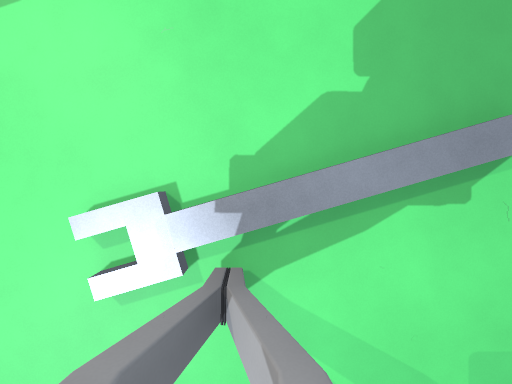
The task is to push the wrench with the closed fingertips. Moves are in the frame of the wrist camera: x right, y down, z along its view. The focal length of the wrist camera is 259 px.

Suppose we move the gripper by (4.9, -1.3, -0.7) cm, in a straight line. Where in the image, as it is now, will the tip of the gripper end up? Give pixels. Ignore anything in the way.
(330, 260)

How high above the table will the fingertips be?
1.2 cm

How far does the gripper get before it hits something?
All the way
